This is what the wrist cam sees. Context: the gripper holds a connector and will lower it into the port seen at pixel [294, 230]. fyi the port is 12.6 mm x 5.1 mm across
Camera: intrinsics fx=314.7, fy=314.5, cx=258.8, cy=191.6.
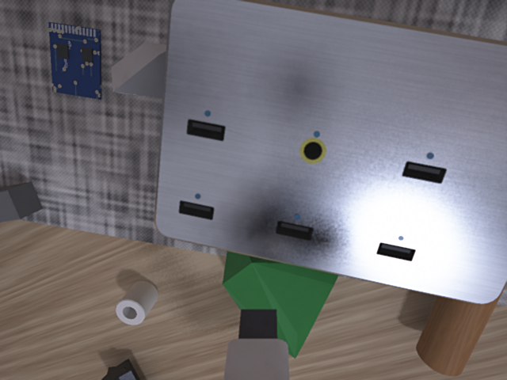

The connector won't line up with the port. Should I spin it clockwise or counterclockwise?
Spin it 12° clockwise.
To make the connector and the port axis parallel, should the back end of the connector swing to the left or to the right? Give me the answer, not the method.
Left
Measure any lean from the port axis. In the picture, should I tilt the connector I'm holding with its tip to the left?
No
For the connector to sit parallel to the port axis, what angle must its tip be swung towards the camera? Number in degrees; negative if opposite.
-15
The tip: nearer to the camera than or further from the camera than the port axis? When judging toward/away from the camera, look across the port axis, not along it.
Further
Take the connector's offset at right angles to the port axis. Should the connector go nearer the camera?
Yes
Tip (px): [259, 312]
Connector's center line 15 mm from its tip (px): [257, 356]
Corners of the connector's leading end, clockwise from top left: [240, 308], [276, 308], [277, 316], [241, 317]
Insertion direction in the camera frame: [0.11, -0.30, 0.95]
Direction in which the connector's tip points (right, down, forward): [0.03, -0.55, 0.83]
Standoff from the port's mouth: 12.6 mm
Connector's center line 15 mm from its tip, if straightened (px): [253, 347]
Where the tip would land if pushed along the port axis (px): [262, 290]
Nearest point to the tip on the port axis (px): [294, 247]
